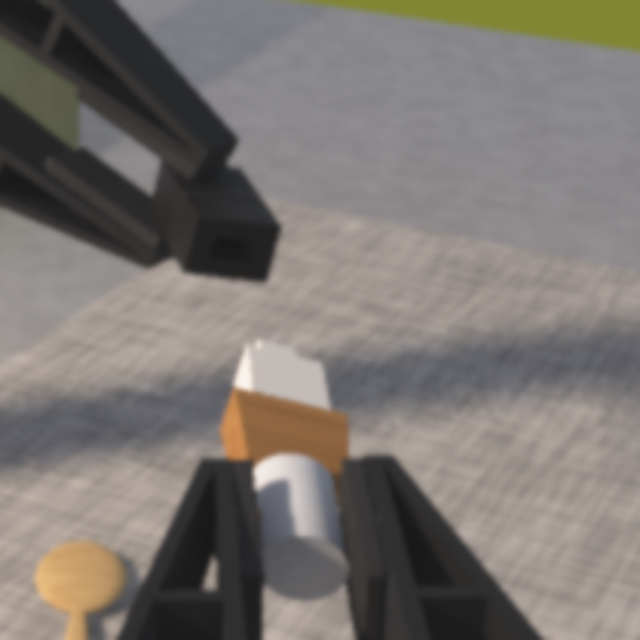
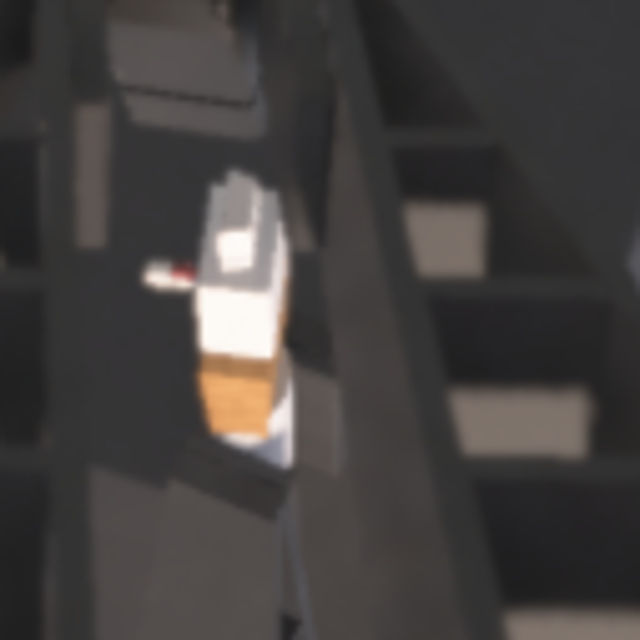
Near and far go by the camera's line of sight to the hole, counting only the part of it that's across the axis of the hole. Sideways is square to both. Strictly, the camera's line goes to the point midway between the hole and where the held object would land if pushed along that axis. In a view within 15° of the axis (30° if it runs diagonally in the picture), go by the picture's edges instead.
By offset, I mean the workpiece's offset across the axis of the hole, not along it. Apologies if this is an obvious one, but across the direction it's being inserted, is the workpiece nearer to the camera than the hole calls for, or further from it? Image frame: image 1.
nearer
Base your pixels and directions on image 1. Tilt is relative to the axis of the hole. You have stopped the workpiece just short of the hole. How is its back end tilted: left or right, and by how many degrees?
Left, 9°
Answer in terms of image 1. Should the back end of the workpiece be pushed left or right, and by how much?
Right, 9°
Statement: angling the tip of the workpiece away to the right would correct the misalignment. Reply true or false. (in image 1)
false
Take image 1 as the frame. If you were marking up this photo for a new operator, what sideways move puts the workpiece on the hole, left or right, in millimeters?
Right, 2.2 mm
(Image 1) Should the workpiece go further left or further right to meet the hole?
right
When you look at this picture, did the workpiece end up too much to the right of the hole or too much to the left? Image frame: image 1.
left
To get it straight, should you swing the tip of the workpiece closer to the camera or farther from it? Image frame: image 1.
closer
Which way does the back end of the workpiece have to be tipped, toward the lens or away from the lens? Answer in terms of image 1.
Away from the lens
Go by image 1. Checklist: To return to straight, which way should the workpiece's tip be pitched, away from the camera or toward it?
The tip should be pitched 8° toward the camera.
